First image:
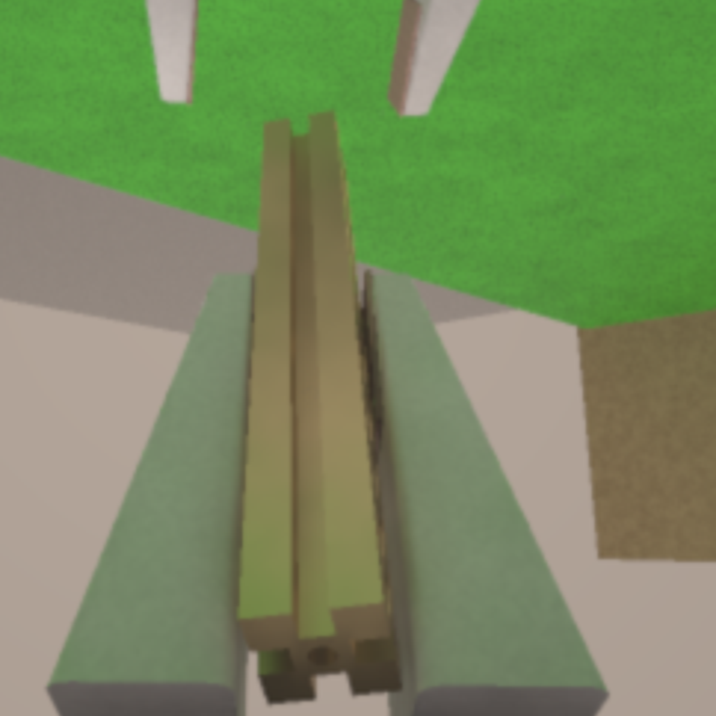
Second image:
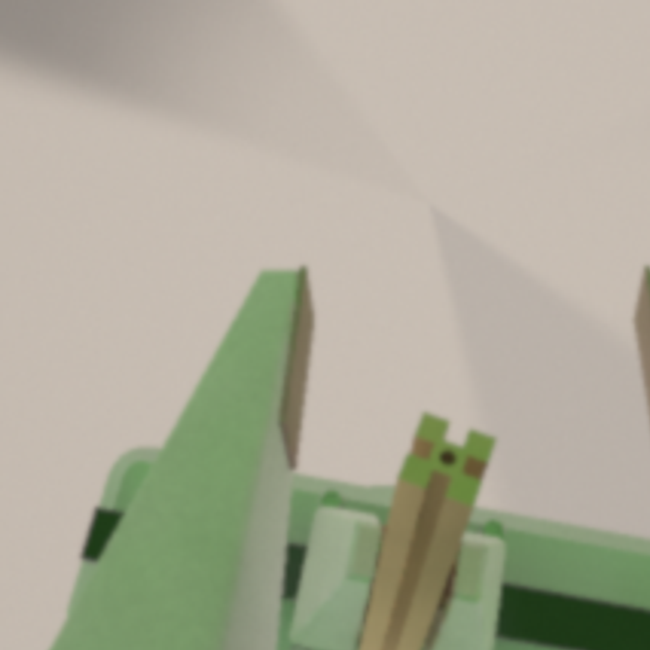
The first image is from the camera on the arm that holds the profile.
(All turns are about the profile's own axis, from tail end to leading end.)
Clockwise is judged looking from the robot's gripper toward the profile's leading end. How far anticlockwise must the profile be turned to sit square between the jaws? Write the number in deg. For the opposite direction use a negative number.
-11
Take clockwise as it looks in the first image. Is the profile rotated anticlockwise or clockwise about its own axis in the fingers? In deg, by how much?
11° anticlockwise
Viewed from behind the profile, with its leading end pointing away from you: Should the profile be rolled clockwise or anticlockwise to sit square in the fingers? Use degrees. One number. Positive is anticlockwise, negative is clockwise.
-11
